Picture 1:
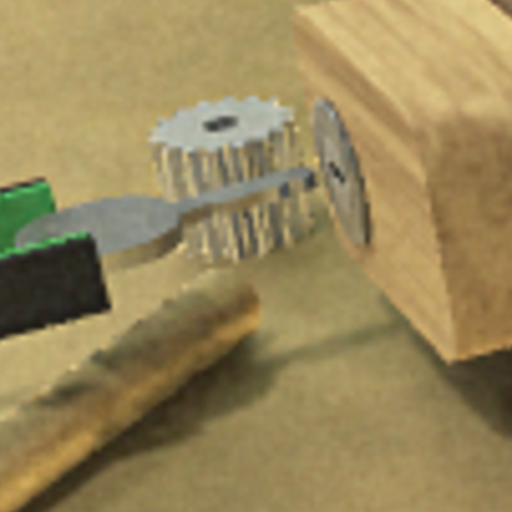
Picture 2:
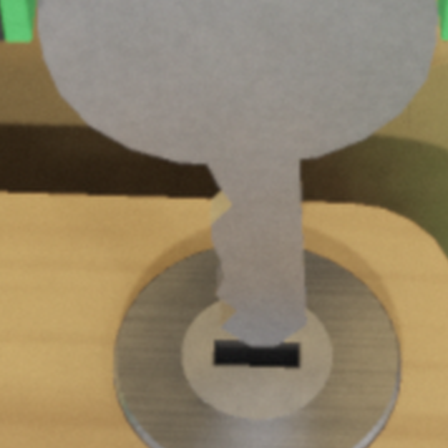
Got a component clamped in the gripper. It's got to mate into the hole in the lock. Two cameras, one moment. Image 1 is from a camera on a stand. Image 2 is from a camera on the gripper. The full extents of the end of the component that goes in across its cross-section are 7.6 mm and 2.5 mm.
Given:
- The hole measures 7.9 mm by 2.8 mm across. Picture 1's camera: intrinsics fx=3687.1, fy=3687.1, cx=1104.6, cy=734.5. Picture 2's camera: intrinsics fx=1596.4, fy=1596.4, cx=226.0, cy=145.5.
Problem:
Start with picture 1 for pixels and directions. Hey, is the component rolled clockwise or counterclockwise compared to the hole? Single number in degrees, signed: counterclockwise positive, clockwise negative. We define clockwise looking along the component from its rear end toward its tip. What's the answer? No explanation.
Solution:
2.4
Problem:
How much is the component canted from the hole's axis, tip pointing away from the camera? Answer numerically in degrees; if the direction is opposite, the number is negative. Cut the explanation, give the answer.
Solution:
3.2
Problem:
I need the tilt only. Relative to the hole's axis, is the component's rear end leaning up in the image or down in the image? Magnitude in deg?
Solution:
1.2° down
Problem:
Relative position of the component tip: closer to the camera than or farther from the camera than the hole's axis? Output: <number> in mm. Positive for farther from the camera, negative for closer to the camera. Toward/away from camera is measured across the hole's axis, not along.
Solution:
0.4
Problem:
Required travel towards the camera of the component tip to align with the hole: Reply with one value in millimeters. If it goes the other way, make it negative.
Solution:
0.4
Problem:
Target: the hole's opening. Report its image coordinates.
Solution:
(337, 174)
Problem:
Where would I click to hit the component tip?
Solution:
(315, 176)
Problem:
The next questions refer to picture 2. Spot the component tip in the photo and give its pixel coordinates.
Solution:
(264, 333)
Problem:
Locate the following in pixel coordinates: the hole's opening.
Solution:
(257, 354)
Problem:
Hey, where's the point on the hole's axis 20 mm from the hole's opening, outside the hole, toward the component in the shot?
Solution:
(259, 215)
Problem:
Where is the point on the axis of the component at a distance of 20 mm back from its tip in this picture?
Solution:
(252, 189)
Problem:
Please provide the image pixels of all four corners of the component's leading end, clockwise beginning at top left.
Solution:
(251, 322), (276, 321), (277, 345), (251, 346)
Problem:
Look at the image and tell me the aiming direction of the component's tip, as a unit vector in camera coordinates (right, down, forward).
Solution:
[0.06, 0.66, 0.75]
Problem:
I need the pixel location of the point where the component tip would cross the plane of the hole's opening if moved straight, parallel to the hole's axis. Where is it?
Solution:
(263, 358)
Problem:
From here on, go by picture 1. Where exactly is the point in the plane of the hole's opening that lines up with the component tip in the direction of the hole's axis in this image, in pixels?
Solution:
(336, 170)
